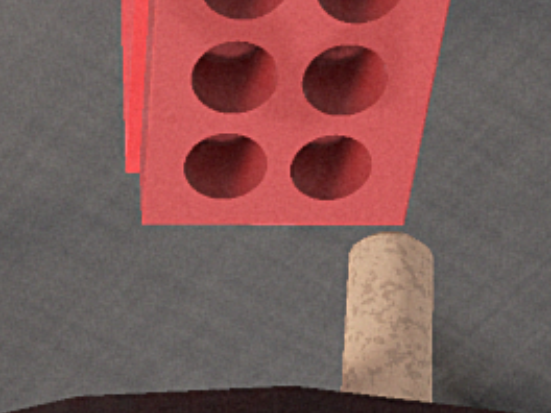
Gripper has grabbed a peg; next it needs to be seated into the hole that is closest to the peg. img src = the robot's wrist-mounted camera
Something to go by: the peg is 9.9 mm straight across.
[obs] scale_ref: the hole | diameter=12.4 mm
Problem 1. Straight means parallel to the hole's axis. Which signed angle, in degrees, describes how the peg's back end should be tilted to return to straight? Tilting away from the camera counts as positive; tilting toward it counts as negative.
-11°
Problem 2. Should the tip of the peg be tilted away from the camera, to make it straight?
Yes
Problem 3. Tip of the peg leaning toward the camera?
Yes
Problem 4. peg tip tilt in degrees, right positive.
14
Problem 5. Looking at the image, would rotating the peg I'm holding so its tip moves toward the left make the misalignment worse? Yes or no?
No
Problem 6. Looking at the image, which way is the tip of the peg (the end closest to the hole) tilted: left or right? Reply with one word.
right
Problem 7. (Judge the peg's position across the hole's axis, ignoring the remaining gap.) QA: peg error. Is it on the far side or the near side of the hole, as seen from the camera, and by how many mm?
Near side, 0.8 mm
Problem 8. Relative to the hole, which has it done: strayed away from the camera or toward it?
toward
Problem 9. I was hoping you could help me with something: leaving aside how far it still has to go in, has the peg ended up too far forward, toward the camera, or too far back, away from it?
forward
